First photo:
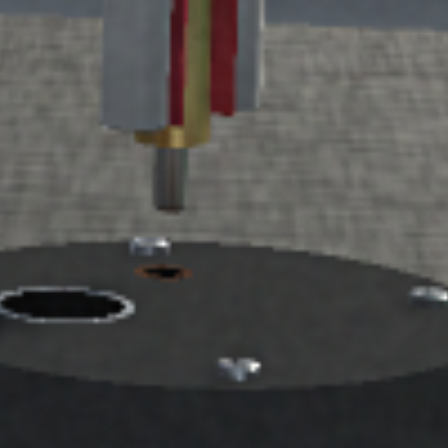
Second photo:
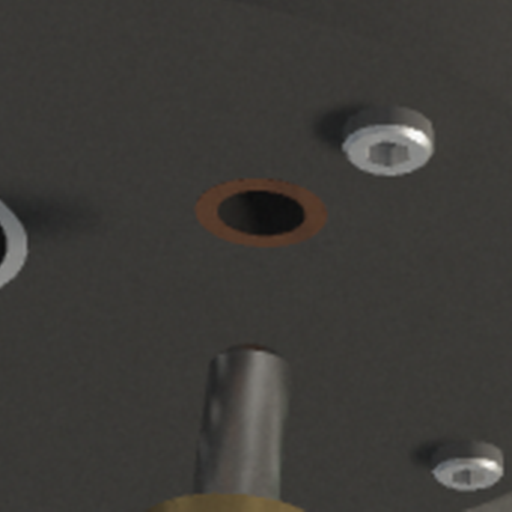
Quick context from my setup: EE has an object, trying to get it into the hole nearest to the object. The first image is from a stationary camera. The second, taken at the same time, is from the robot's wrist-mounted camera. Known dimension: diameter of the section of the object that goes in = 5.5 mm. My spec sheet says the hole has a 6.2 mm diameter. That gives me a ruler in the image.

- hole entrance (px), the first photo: (164, 272)
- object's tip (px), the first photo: (170, 209)
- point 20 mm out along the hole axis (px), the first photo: (168, 146)
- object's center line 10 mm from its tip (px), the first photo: (171, 146)
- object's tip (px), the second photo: (251, 357)
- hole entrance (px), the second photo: (261, 213)
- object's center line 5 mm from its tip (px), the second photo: (242, 434)
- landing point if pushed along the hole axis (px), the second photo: (265, 217)
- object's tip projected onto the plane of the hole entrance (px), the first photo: (167, 272)
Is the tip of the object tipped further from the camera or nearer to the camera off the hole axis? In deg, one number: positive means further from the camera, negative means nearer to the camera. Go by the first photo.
0.3
